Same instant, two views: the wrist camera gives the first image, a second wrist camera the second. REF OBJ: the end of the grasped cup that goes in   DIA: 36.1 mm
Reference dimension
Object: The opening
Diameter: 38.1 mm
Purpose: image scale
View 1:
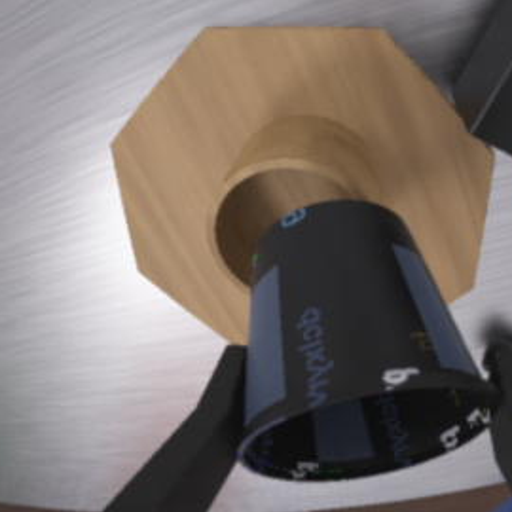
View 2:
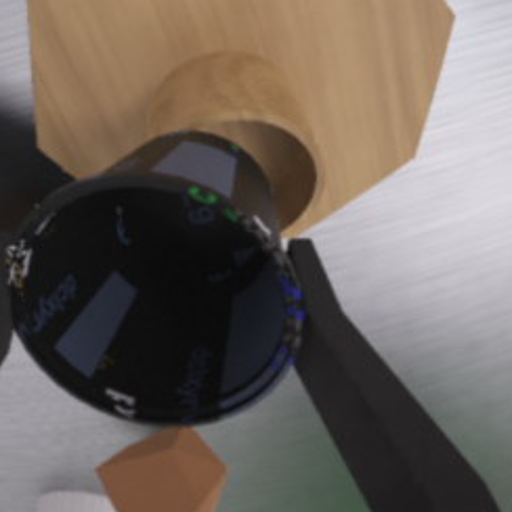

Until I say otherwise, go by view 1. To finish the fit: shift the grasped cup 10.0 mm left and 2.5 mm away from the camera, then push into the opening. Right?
Not yet. Swing the grasped cup's back end 16° left and 14° towards the camera, pivoting on its leading end. Then make that move, and guide it straight in.

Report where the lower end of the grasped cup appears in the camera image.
(333, 257)

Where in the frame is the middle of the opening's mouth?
(292, 241)

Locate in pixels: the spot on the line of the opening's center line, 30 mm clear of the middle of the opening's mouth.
(270, 326)

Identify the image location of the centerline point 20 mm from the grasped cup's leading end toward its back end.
(349, 333)

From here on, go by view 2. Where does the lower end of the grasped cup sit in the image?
(192, 208)

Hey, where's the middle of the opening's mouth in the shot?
(236, 188)

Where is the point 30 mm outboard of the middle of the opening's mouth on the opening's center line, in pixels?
(250, 286)

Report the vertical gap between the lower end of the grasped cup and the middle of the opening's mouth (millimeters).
6.6

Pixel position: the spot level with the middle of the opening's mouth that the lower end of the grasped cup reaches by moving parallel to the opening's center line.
(191, 189)

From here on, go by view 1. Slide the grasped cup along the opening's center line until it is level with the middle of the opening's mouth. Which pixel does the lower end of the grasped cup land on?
(335, 241)

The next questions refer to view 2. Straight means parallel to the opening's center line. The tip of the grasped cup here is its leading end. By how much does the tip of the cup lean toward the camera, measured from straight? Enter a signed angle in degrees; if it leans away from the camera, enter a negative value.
-19°

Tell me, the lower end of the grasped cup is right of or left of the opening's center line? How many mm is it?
10.2 mm left

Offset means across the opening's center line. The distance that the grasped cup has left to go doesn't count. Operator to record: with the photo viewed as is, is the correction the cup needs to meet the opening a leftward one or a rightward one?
Rightward
